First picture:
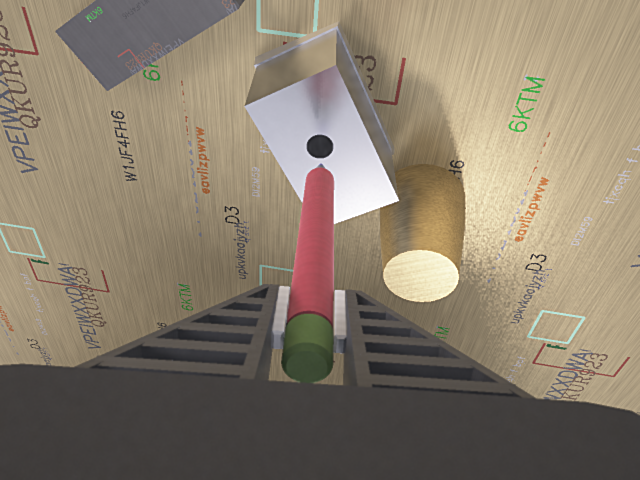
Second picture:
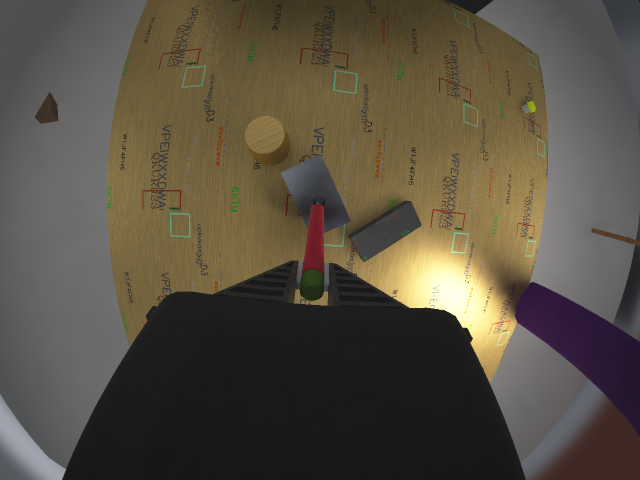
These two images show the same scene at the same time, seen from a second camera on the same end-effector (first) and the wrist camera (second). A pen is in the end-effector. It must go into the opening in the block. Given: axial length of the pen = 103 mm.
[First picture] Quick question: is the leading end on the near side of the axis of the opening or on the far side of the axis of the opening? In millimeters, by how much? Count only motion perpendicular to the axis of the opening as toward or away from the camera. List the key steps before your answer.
Leading end at [321, 164], opening at [319, 146]
Gap along the axis ≈ 11.2 mm
Pushed straight in, it lands at [321, 148]
Its miss has a component of 1.2 px to the far side
Scale that way ≈ 2.49 px/mm
Offset = 1.2 / 2.49 = 0.5 mm
=> 0.5 mm to the far side
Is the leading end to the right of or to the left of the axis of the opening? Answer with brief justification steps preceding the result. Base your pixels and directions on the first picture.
Leading end at [321, 164], opening at [319, 146]
Gap along the axis ≈ 11.2 mm
Pushed straight in, it lands at [321, 148]
Its miss has a component of 2.0 px right
Scale that way ≈ 2.82 px/mm
Offset = 2.0 / 2.82 = 0.7 mm
=> right
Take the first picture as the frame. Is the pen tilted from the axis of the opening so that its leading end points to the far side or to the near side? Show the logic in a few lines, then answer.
If it were straight, the pen would be seen about 31° from end-on
It's seen about 19° from end-on
Its rear end leans 31 - 19 = 12° to the near side, so its leading end points to the far side
=> far side
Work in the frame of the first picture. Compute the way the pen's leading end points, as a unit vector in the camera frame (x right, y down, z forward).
[0.03, -0.46, 0.89]
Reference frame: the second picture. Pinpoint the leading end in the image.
[317, 202]
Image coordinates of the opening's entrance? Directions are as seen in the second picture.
[319, 201]
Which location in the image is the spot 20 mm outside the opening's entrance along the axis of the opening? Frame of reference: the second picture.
[318, 205]
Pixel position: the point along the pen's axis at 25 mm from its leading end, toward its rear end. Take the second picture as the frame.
[317, 215]
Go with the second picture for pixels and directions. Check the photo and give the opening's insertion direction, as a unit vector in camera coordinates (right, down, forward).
[0.02, -0.27, 0.96]
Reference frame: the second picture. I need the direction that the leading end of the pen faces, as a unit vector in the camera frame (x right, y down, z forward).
[0.03, -0.46, 0.89]
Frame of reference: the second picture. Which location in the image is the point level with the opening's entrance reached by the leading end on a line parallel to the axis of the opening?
[318, 201]
